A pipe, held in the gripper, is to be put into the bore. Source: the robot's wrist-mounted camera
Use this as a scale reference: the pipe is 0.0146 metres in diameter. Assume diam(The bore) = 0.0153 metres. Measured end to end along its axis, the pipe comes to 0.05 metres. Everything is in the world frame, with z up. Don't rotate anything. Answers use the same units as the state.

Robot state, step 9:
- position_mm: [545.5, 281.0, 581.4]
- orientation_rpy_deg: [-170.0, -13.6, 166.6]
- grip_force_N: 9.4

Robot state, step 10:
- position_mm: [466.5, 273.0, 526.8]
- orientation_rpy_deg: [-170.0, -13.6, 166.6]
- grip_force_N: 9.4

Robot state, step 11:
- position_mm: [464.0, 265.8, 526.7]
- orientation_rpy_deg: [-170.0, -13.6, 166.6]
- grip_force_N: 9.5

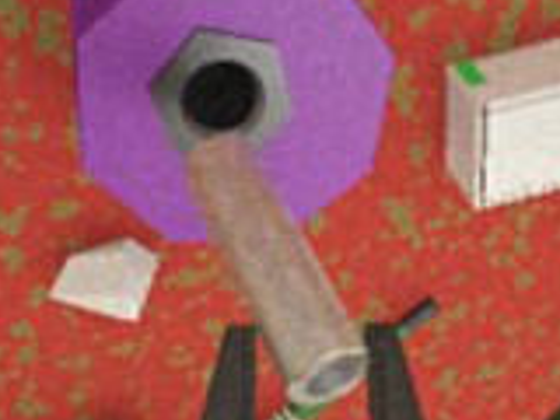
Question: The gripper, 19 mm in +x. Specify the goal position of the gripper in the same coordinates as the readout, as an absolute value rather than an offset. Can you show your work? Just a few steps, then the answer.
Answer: Now at [464.0, 265.8, 526.7]
Move by [19.0, 0.0, 0.0]
x: 464.0 + 19.0 = 483.0
y: 265.8 + 0.0 = 265.8
z: 526.7 + 0.0 = 526.7
=> [483.0, 265.8, 526.7]

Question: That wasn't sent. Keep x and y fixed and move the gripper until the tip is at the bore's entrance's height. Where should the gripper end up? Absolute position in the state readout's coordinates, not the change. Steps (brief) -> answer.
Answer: Now at [464.0, 265.8, 526.7]
Move by [0.0, 0.0, -24.3]
x: 464.0 + 0.0 = 464.0
y: 265.8 + 0.0 = 265.8
z: 526.7 - 24.3 = 502.4
=> [464.0, 265.8, 502.4]

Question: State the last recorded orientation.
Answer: [-170.0, -13.6, 166.6]

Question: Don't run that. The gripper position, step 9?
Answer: [545.5, 281.0, 581.4]
